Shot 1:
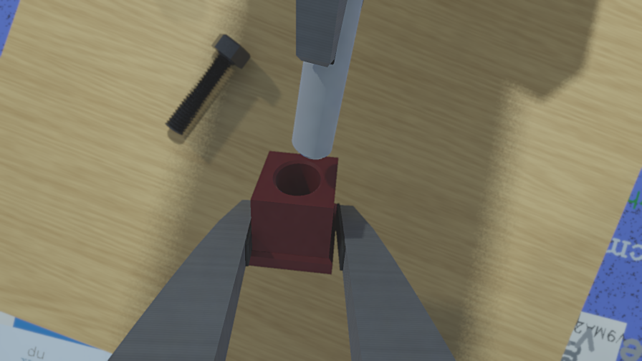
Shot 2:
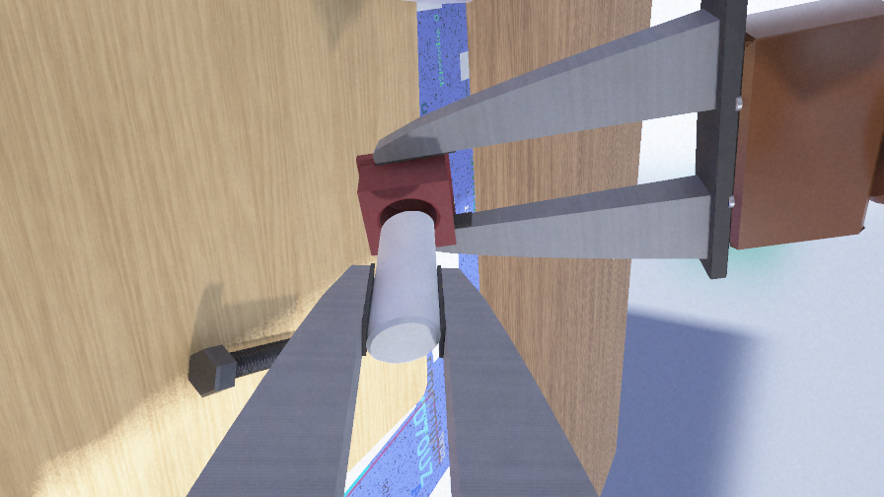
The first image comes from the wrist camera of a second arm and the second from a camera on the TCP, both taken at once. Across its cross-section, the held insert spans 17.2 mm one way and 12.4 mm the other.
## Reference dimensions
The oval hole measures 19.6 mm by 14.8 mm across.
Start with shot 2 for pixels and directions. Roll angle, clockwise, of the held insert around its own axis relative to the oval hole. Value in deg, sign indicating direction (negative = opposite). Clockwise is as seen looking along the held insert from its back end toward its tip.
-12

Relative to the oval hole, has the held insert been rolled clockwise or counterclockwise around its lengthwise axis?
counterclockwise
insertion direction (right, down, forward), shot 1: [-0.06, 0.83, 0.55]
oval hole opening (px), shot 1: (298, 176)
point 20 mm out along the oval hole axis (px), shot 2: (409, 252)
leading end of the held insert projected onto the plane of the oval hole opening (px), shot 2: (406, 210)

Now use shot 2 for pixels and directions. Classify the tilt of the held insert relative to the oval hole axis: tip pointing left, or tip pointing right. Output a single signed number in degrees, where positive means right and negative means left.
+1

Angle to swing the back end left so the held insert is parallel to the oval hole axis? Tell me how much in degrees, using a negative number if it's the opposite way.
-1

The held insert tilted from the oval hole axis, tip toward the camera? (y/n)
no

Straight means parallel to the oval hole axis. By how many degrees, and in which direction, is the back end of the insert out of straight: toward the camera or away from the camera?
6°, toward the camera
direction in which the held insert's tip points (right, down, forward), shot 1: [-0.17, 0.82, 0.55]
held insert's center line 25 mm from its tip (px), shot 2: (405, 267)
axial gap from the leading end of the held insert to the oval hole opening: 11.6 mm
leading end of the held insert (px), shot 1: (311, 146)
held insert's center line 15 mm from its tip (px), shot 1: (319, 101)
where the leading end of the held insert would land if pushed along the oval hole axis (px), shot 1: (309, 177)
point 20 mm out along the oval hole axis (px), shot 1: (300, 120)

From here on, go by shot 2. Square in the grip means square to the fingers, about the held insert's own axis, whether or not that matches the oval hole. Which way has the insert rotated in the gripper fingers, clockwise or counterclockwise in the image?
Counterclockwise

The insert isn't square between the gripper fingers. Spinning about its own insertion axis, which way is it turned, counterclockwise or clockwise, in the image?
counterclockwise

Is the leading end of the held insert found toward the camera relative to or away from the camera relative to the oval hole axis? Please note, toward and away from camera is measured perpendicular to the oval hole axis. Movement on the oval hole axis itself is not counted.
toward

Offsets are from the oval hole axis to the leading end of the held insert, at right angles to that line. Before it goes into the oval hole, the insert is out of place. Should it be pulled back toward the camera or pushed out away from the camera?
Pushed out
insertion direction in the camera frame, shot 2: [-0.06, -0.55, 0.83]
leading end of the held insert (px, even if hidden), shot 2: (407, 228)
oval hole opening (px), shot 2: (408, 219)

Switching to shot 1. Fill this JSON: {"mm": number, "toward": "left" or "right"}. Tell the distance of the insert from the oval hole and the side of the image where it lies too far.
{"mm": 3.7, "toward": "right"}

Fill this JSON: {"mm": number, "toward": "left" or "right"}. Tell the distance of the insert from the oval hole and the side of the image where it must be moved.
{"mm": 3.7, "toward": "left"}
